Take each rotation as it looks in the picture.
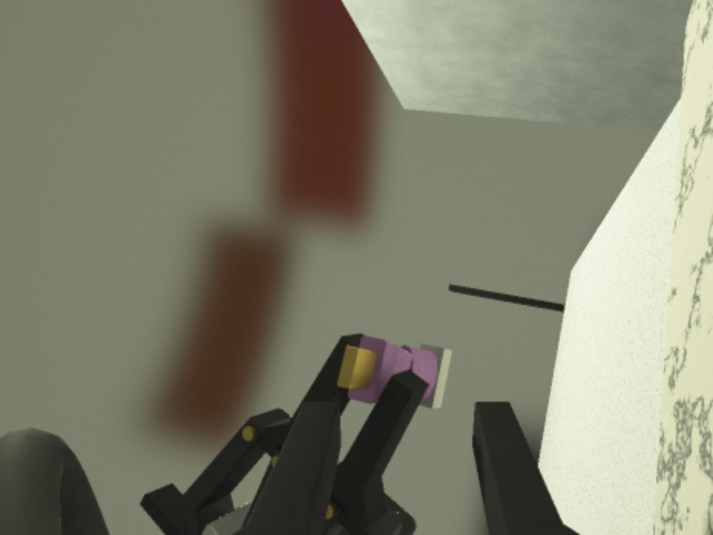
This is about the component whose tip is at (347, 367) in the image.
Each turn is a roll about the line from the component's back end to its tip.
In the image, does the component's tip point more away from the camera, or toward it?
Toward
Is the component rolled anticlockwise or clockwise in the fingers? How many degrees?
23° anticlockwise
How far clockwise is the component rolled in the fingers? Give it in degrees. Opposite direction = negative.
-23
